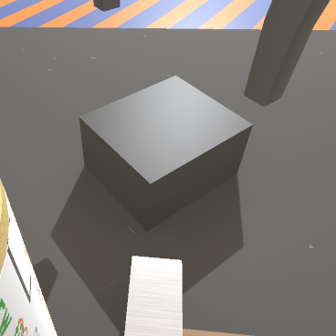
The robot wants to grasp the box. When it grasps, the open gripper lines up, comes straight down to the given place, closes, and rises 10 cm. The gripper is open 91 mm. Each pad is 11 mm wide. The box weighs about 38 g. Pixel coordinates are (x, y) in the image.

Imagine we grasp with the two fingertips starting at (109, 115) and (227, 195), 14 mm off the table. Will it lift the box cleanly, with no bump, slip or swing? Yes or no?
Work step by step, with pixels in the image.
Way in: clear.
The fingers overlap it by 23 mm from their tips.
Width at the pads: 60 mm
Once gripped, the pads press on it about 5° from head-on.
Weight: about 38 g
Center of mass: (162, 146), 1 mm horizontally from the middle of where it's gripped
The pads can hold that.
Answer: Yes
